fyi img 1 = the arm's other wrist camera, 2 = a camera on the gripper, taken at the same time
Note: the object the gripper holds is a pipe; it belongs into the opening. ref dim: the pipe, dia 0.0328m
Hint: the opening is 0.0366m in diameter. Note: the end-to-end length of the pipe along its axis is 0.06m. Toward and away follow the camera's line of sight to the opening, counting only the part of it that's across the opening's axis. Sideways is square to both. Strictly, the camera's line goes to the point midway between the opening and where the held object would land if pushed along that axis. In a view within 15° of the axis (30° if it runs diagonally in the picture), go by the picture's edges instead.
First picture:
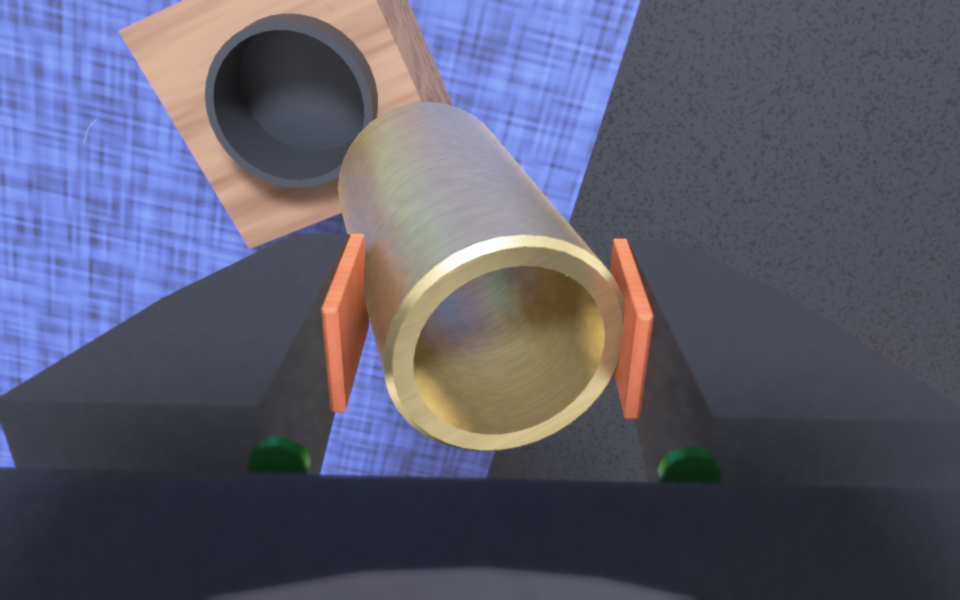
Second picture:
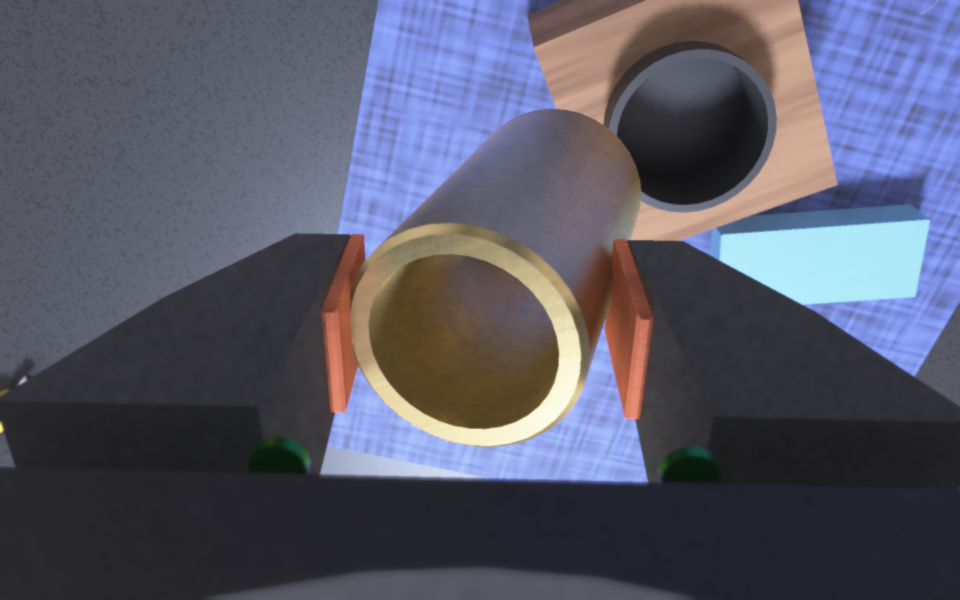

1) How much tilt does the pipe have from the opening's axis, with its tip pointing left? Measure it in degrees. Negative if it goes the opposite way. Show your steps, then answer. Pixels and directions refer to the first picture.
Tip at (424, 187)
50 mm back along its center line: (491, 317)
If it were straight, that would be at (396, 315)
The difference has a component of 83.7 px right
At about 7.11 px/mm, that's 83.7 / 7.11 = 11.8 mm
Its tail end leans asin(11.8 / 50) = 14° that way, so its tip points left
Answer: 14
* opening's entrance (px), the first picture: (289, 108)
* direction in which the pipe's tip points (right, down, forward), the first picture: [-0.24, -0.48, 0.84]
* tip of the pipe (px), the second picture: (554, 194)
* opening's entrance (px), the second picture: (691, 134)
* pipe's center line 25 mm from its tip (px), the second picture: (524, 243)
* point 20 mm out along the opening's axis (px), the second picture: (710, 161)
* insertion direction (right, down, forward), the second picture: [0.02, -0.48, 0.88]
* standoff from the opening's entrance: 47.4 mm
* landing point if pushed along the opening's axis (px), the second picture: (541, 124)
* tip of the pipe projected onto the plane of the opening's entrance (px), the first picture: (439, 118)
